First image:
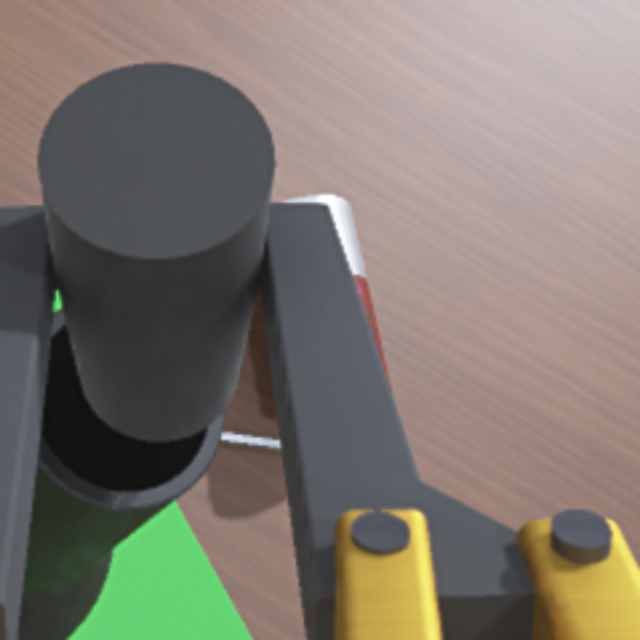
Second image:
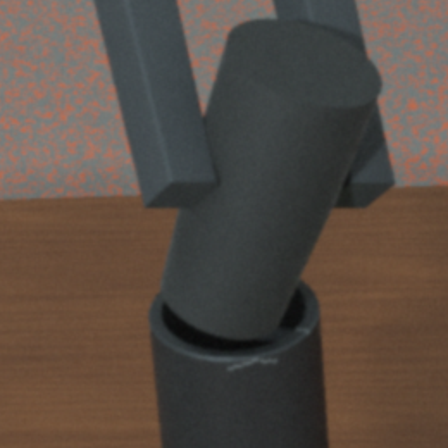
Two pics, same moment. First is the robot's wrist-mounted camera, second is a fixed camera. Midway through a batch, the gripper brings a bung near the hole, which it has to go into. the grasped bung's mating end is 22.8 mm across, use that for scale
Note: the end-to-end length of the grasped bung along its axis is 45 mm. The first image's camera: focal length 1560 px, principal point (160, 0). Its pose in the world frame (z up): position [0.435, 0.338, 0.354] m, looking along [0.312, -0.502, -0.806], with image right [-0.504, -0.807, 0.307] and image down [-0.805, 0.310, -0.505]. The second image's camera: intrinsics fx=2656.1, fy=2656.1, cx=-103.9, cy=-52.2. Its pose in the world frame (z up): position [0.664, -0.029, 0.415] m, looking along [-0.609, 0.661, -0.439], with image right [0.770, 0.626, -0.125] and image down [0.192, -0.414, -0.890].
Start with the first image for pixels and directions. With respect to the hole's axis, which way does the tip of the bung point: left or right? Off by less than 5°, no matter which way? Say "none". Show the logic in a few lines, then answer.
Tip at (159, 367)
30 mm back along its center line: (157, 235)
If it were straight, that would be at (244, 279)
The difference has a component of 81.7 px left
At about 8.81 px/mm, that's 81.7 / 8.81 = 9.3 mm
Its back end leans asin(9.3 / 30) = 18° that way, so its tip points right
Answer: Right
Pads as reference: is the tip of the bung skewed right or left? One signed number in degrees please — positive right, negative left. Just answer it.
0
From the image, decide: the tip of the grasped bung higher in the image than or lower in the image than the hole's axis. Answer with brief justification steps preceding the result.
Tip at (159, 367), hole at (122, 397)
Gap along the axis ≈ 4.5 mm
Pushed straight in, it lands at (148, 378)
Its miss has a component of 22.0 px up in the image
Scale that way ≈ 7.85 px/mm
Offset = 22.0 / 7.85 = 2.8 mm
Answer: Higher
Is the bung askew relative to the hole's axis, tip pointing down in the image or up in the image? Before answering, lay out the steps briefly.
Tip at (159, 367)
30 mm back along its center line: (157, 235)
If it were straight, that would be at (244, 279)
The difference has a component of 39.6 px up in the image
At about 8.65 px/mm, that's 39.6 / 8.65 = 4.6 mm
Its back end leans asin(4.6 / 30) = 9° that way, so its tip points down in the image
Answer: Down
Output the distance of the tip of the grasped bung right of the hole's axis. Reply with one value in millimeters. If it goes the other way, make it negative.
3.3
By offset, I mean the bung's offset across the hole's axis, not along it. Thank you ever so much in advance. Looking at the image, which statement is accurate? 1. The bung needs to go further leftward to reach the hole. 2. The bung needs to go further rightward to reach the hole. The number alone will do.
1
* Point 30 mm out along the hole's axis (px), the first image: (202, 314)
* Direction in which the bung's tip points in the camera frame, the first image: [0.01, 0.65, 0.76]
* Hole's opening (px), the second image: (233, 308)
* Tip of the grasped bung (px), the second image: (220, 300)
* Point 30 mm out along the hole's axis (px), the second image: (220, 147)
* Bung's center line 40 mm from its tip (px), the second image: (294, 89)
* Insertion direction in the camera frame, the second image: [0.12, 0.89, 0.44]
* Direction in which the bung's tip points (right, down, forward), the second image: [-0.22, 0.85, 0.47]
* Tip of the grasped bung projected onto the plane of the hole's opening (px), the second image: (222, 323)
